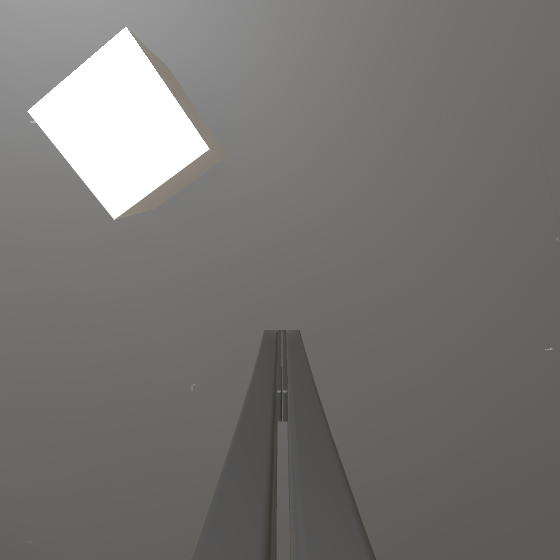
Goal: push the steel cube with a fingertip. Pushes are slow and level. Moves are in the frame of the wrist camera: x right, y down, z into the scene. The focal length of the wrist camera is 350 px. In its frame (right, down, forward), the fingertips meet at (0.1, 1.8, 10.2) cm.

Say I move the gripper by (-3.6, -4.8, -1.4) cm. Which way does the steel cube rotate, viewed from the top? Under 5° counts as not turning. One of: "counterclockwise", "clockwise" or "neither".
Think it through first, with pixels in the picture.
The push goes from (281, 341) to (137, 159).
In the picture, it goes mostly up.
The center of mass is at (143, 137).
The push's line passes left of the center of mass.
Pushing up, left of the center of mass, turns it clockwise.
Answer: clockwise
